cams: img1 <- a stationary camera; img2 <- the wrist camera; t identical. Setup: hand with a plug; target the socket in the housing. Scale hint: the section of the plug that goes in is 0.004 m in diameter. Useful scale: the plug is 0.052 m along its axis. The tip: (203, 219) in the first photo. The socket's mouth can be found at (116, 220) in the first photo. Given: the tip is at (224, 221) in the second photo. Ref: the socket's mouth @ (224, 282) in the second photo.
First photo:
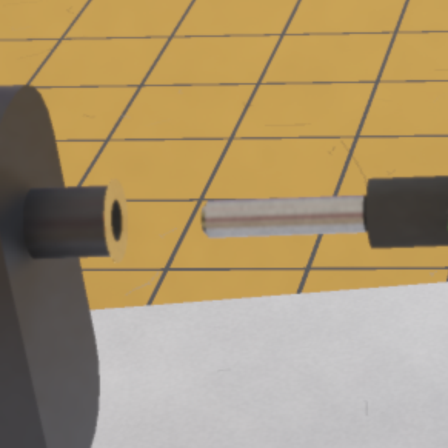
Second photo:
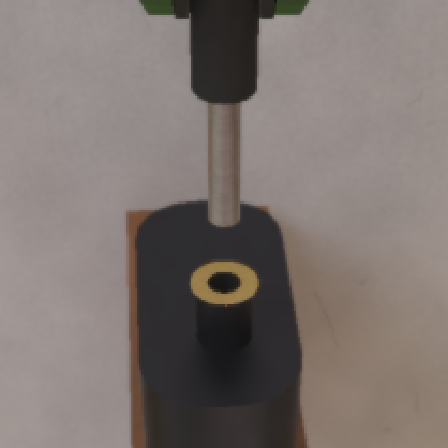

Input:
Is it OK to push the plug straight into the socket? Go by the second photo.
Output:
Yes. It's lined up and straight, so guide it straight in.
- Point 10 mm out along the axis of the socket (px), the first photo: (208, 217)
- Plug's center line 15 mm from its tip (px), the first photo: (343, 214)
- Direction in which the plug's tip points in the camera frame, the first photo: [-1.00, 0.04, 0.07]
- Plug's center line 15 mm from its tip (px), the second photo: (224, 111)
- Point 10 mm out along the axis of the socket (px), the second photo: (224, 219)
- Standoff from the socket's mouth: 9 mm
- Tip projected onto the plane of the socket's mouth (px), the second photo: (224, 281)
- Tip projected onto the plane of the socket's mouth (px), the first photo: (116, 222)
